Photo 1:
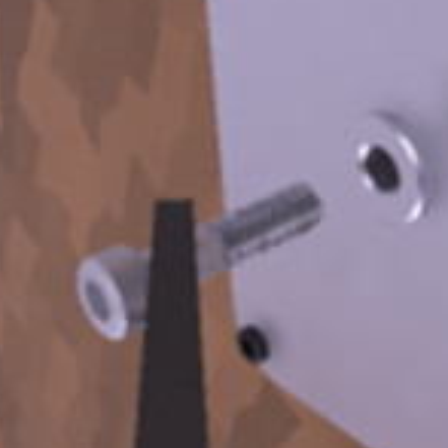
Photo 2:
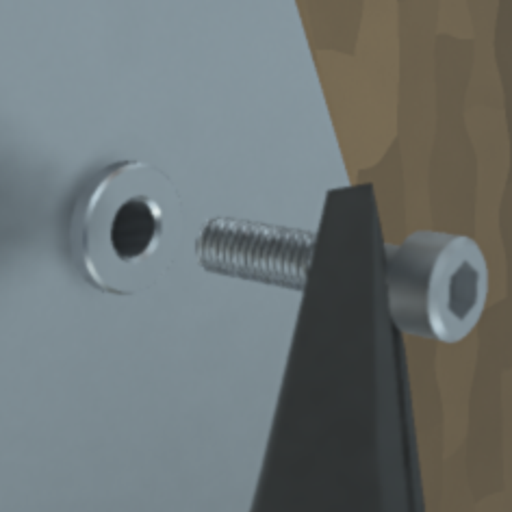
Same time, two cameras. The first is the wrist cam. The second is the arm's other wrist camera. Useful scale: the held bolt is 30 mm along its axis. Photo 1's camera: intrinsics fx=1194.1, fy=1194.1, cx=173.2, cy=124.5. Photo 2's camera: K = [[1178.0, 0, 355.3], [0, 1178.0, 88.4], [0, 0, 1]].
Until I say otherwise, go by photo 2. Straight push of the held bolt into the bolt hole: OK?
Yes. It's lined up and straight, so slide it straight in.
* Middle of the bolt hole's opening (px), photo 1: x=379, y=171
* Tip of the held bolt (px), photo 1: x=309, y=203
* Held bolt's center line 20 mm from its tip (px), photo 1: x=174, y=265
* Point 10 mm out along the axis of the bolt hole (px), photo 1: x=319, y=199
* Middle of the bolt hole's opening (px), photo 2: x=136, y=229
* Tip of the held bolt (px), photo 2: x=213, y=243
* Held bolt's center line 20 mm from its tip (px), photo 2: x=369, y=272
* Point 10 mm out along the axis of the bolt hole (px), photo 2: x=202, y=241
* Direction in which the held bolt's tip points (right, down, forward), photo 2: [-0.79, -0.06, 0.60]
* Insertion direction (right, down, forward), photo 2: [-0.79, -0.06, 0.60]
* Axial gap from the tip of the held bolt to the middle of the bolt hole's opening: 12 mm
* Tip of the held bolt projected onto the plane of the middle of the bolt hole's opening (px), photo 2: x=136, y=229
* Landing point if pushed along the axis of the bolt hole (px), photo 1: x=379, y=171
